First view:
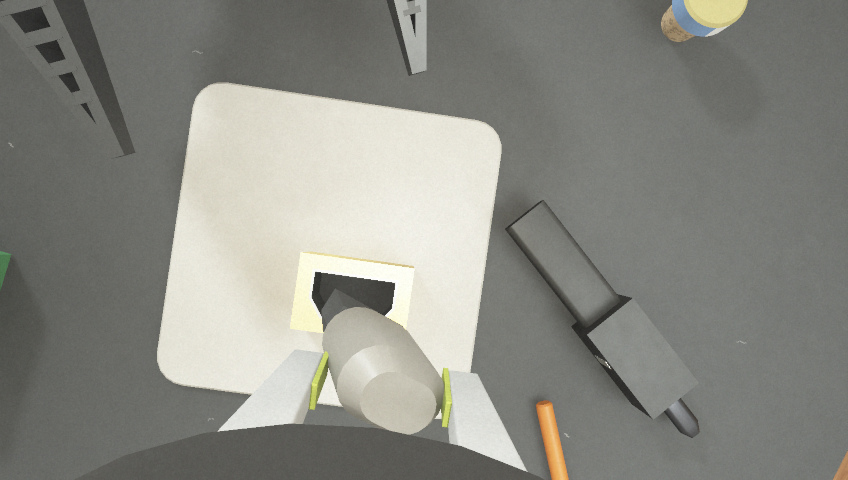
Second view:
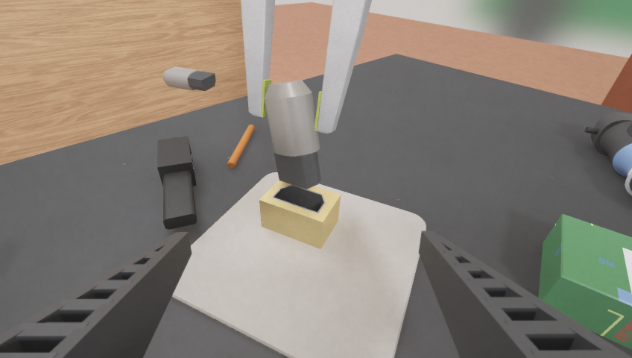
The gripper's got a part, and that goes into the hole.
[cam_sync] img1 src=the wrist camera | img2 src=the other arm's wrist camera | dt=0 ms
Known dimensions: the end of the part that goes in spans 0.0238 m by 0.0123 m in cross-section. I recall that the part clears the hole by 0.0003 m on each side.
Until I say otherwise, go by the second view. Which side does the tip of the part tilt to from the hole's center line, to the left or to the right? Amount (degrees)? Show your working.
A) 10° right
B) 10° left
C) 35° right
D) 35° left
Tip at (301,181)
30 mm back along its center line: (292,123)
If it were straight, that would be at (302,128)
The difference has a component of 11.0 px to the left
At about 2.12 px/mm, that's 11.0 / 2.12 = 5.2 mm
Its tail end leans asin(5.2 / 30) = 10° that way, so its tip points to the right
Answer: A
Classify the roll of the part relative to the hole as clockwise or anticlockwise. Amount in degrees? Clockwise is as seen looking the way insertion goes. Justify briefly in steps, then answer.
Across its tip, its midline runs from (292,185) to (311,177)
Matched to the hole, that would run from (296,185) to (307,176)
So it's rolled about 24° clockwise
Answer: clockwise, 24°
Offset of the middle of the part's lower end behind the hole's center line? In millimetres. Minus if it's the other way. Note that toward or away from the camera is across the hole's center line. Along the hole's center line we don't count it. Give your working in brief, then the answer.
Tip at (301,181), hole at (300,197)
Gap along the axis ≈ 4.6 mm
Pushed straight in, it lands at (301,188)
Its miss has a component of 9.1 px away from the viewer
Scale that way ≈ 1.2 px/mm
Offset = 9.1 / 1.2 = 7.6 mm
Answer: 7.6
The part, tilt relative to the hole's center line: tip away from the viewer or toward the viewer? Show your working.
If it were straight, the part would be seen about 54° from end-on
It's seen about 71° from end-on
Its tail end leans 71 - 54 = 17° away from the viewer, so its tip points toward the viewer
Answer: toward
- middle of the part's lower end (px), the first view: (358,324)
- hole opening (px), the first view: (352,298)
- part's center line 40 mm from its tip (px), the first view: (389,384)
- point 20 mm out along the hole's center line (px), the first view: (345,305)
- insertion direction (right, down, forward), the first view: [-0.03, 0.00, 1.00]
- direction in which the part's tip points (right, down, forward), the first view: [-0.28, -0.21, 0.94]
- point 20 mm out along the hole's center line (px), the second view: (301,163)
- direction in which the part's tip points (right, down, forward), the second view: [0.14, 0.93, 0.33]
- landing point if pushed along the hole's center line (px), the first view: (359,322)
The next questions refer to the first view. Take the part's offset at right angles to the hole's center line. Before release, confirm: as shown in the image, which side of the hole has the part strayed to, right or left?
Right
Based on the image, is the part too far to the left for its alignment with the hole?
No
